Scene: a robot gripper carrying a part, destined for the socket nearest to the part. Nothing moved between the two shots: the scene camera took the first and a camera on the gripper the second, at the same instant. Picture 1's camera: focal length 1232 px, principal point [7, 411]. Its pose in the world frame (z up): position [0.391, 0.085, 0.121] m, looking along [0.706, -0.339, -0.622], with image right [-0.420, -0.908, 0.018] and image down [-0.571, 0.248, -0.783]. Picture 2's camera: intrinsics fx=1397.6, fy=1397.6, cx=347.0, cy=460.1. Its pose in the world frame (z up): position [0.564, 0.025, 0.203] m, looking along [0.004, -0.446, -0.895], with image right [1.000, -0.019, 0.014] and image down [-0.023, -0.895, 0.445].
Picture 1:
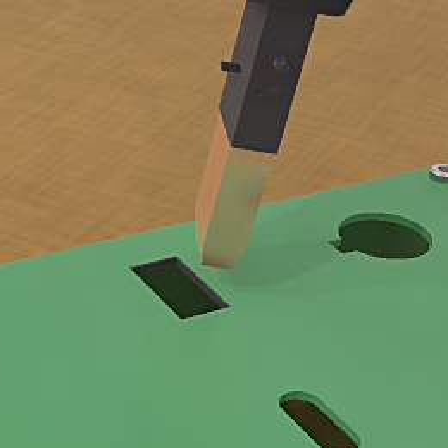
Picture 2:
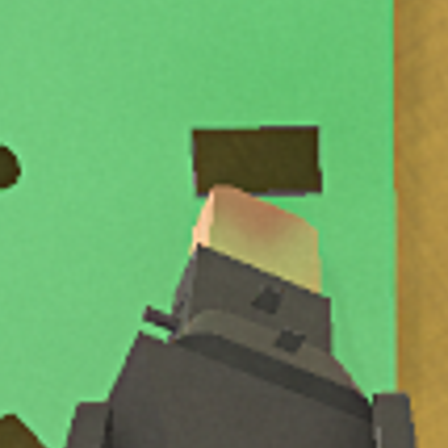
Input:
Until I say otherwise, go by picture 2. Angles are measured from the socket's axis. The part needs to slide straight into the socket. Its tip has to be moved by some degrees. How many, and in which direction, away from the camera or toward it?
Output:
9 degrees, away from the camera.
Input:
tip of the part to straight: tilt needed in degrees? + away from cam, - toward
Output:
+9°
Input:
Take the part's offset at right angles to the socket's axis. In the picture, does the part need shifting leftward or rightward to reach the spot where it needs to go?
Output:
It needs shifting leftward.
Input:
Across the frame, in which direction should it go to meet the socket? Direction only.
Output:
left
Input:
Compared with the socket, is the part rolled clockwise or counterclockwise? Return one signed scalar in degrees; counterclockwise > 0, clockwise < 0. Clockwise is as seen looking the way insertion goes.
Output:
-27
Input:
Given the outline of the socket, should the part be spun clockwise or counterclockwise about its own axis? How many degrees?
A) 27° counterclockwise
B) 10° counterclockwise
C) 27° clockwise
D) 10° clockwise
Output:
A
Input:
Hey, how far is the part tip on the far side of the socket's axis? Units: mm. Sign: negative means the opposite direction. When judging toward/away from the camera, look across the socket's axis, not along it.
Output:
6.4
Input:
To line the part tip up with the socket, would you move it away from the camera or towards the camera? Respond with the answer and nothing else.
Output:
towards
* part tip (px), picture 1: [212, 253]
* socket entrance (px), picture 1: [179, 286]
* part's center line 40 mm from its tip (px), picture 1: [271, 38]
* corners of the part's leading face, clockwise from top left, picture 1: [195, 237], [223, 242], [230, 269], [201, 265]
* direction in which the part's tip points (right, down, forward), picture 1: [-0.15, 0.82, 0.55]
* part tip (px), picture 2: [256, 216]
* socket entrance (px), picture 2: [256, 162]
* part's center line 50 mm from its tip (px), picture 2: [247, 402]
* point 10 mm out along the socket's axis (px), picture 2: [253, 180]
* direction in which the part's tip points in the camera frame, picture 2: [-0.03, -0.58, 0.81]
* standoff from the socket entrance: 5.6 mm
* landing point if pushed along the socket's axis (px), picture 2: [258, 205]
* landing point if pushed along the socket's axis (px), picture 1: [209, 279]
